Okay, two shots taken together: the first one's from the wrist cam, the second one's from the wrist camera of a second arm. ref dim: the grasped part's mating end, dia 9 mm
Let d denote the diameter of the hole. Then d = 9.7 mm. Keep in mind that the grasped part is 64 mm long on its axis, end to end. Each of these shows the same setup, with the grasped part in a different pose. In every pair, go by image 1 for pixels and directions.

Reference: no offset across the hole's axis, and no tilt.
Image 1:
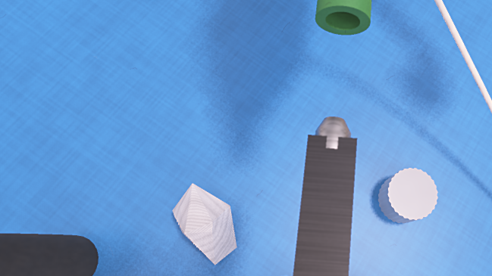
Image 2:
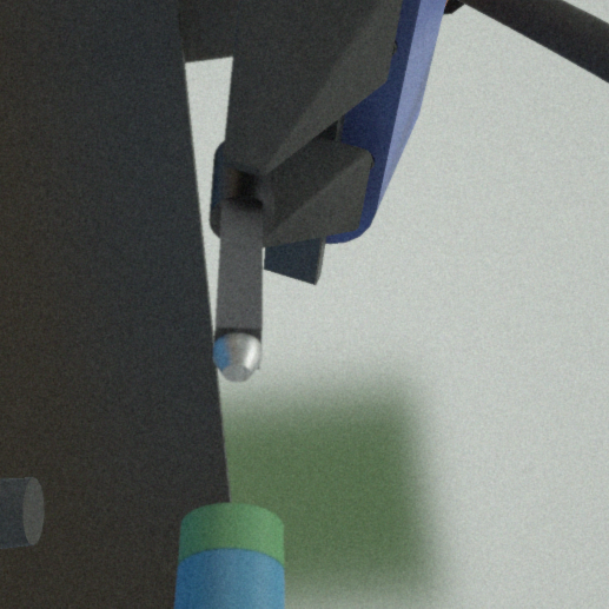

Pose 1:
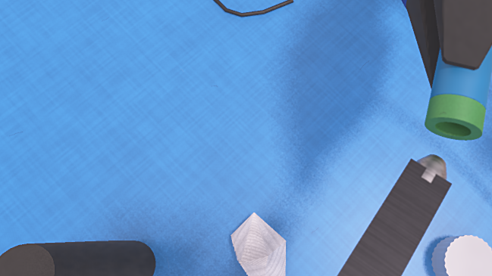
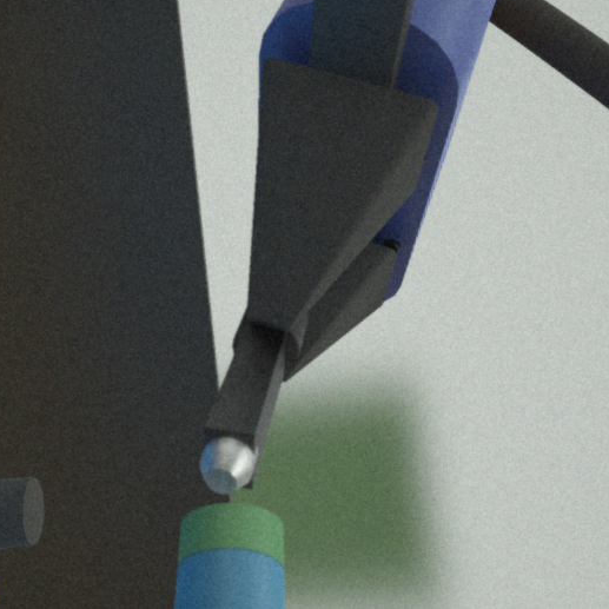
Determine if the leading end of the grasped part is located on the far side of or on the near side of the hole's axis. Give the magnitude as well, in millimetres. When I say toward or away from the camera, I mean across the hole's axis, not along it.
far side, 1.7 mm

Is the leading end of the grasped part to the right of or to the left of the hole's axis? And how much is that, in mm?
left, 2.6 mm

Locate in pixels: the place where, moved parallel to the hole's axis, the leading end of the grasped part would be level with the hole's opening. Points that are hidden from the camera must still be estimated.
(442, 129)

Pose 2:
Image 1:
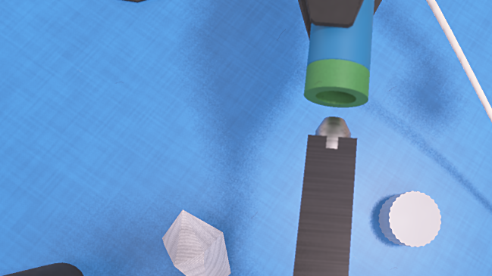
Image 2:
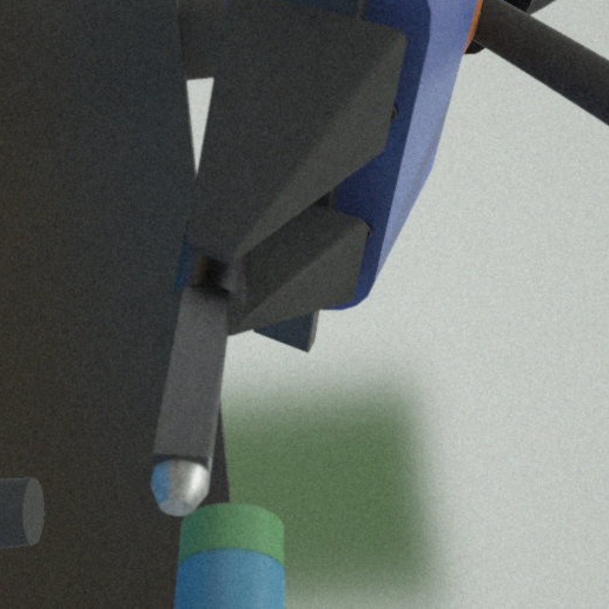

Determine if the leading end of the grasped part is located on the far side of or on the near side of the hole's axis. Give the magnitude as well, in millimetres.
far side, 8.7 mm

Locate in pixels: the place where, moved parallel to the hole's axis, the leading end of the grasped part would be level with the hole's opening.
(335, 108)

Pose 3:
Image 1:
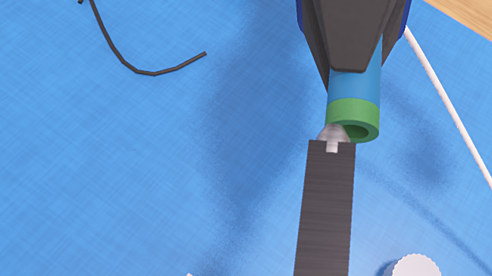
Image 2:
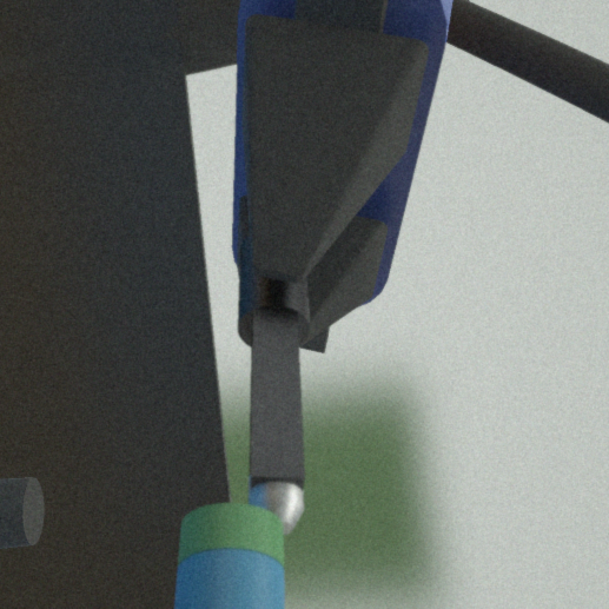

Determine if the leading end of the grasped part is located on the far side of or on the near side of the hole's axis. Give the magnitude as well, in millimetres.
near side, 7.0 mm

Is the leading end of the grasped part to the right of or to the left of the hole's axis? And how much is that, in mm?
left, 4.8 mm

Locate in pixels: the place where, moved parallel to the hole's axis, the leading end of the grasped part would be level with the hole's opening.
(334, 119)

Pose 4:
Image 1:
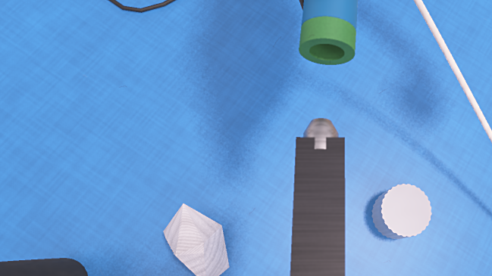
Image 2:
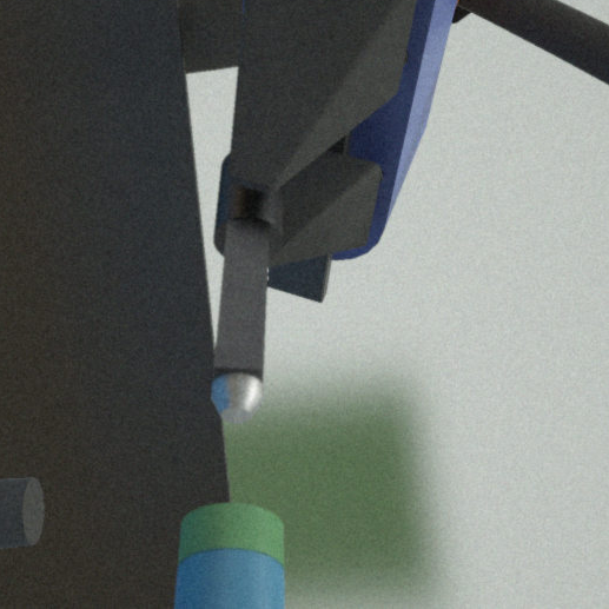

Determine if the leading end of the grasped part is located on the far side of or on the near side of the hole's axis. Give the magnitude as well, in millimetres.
near side, 0.1 mm

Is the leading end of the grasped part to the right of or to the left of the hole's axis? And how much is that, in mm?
0.0 mm

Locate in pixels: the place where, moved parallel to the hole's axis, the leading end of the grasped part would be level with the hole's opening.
(326, 52)

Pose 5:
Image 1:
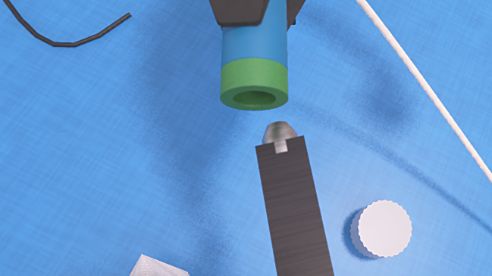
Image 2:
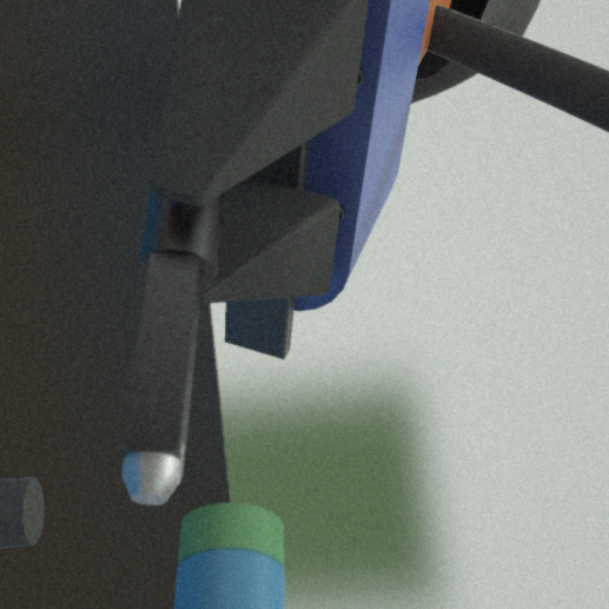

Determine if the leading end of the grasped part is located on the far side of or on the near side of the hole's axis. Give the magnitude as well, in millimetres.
far side, 12.1 mm

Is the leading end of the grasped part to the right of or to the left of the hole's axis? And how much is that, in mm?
right, 5.3 mm

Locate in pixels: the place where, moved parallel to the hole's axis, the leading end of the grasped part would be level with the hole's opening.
(277, 116)
